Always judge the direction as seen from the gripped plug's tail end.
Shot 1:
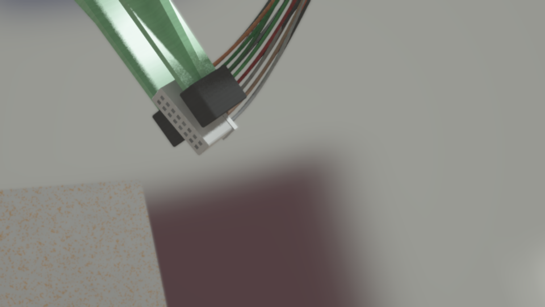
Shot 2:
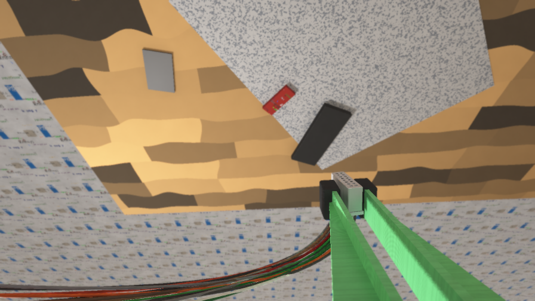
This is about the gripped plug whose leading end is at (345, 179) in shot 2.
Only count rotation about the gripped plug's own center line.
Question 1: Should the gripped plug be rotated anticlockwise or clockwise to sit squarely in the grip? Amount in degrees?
8° anticlockwise
